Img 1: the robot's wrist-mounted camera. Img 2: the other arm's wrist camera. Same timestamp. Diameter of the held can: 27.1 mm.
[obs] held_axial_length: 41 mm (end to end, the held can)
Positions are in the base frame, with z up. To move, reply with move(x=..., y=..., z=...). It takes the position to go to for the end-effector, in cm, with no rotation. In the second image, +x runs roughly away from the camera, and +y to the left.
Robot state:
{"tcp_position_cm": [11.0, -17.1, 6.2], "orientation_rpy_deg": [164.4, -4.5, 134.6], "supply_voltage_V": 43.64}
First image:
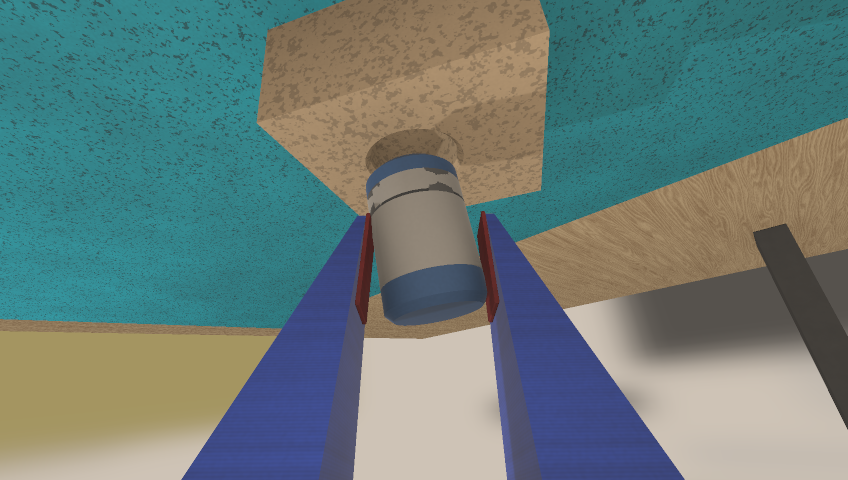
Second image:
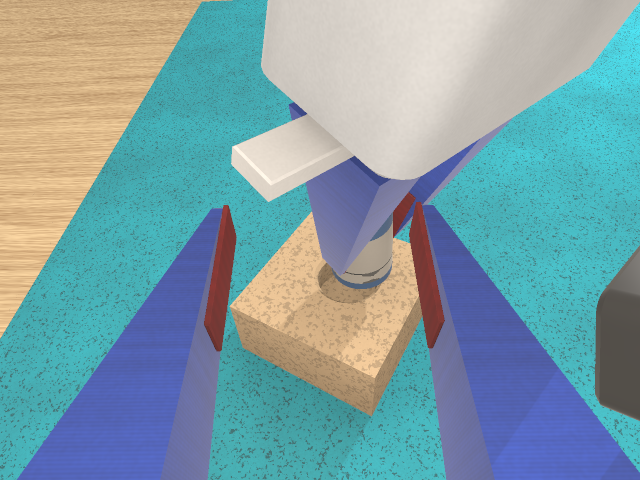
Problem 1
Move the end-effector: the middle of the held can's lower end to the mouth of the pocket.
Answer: move(x=11.3, y=-16.5, z=5.2)
